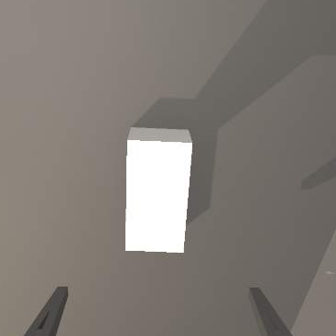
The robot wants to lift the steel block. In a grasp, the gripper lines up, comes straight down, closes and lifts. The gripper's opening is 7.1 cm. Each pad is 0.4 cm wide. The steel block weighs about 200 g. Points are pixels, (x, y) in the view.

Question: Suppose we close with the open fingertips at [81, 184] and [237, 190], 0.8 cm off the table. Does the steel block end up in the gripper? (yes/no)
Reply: yes
